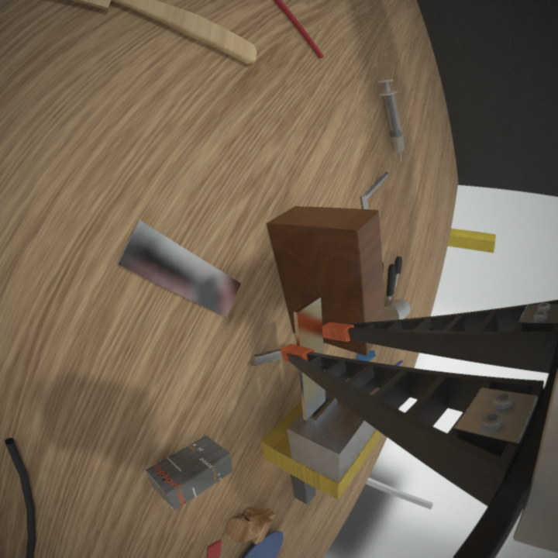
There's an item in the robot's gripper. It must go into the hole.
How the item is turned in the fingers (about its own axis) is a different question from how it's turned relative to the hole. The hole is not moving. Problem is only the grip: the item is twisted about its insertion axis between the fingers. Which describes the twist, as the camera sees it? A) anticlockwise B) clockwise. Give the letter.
A

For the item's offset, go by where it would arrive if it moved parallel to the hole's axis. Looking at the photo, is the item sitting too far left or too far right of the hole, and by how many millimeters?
Too far left, 5.1 mm

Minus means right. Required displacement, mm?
-5.1 mm

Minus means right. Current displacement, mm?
5.1 mm

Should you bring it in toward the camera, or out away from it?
Out away from it

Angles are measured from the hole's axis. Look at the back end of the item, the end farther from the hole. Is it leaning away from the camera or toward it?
Away

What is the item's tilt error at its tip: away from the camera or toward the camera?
The tip is off by 4° toward the camera.
